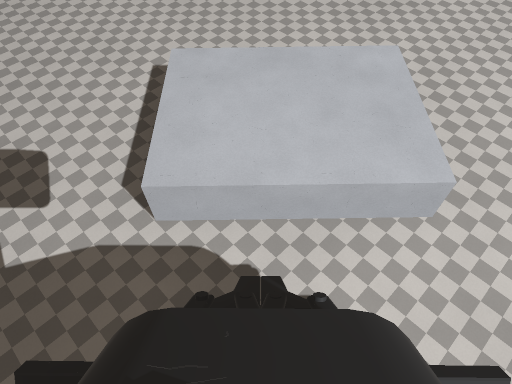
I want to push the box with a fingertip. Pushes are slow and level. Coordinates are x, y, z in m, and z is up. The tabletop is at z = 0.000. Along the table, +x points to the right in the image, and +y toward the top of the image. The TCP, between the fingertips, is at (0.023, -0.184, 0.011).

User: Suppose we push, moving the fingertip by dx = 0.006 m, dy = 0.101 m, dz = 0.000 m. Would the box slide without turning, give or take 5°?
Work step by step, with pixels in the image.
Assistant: The push goes from (260, 296) to (269, 125).
In the image, it goes mostly up.
The center of mass is at (288, 124).
The push's line passes left of the center of mass.
Pushing up, left of the center of mass, turns it clockwise.
Answer: No.

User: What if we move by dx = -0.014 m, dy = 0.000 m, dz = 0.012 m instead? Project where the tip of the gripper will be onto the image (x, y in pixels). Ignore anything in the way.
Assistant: (223, 285)

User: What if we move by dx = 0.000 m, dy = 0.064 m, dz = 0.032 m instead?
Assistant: (259, 131)

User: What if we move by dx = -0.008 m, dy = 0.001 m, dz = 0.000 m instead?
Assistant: (240, 295)

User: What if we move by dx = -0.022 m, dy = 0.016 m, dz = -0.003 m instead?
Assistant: (211, 264)

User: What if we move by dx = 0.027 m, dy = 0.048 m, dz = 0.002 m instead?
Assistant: (315, 198)
